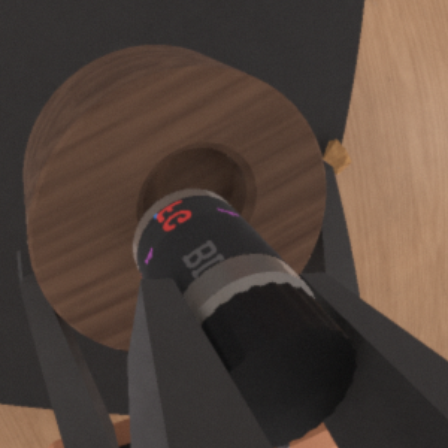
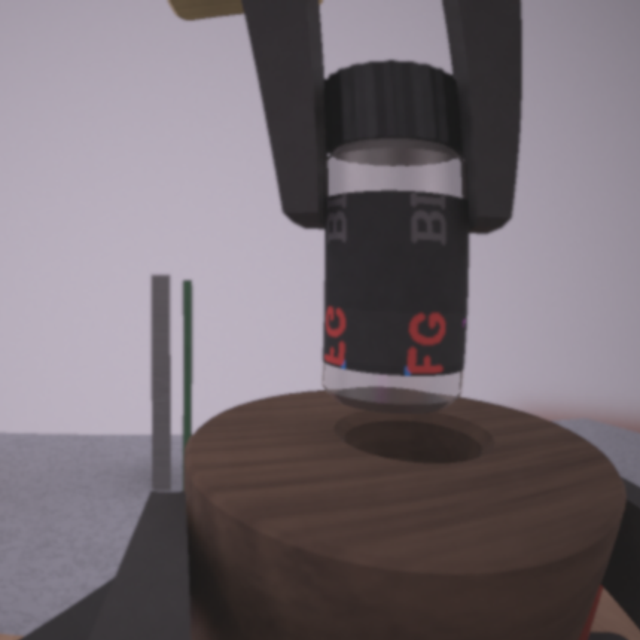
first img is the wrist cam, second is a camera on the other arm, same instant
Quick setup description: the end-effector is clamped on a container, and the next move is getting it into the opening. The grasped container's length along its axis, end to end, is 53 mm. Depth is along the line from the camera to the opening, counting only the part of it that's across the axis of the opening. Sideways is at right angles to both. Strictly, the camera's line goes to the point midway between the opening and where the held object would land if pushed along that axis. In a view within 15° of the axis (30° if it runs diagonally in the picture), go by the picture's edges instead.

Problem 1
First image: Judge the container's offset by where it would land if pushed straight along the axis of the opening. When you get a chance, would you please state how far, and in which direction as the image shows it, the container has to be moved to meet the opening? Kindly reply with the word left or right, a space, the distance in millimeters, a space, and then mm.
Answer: right 7 mm
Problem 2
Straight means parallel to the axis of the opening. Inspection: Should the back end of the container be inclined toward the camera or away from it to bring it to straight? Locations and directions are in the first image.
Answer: The back end should be inclined 2° away from the camera.
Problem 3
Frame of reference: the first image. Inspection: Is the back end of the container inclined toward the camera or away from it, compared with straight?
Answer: The back end is inclined 2° toward the camera.
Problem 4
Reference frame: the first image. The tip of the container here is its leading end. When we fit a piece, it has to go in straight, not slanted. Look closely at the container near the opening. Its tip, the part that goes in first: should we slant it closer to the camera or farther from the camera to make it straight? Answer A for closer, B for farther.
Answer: A
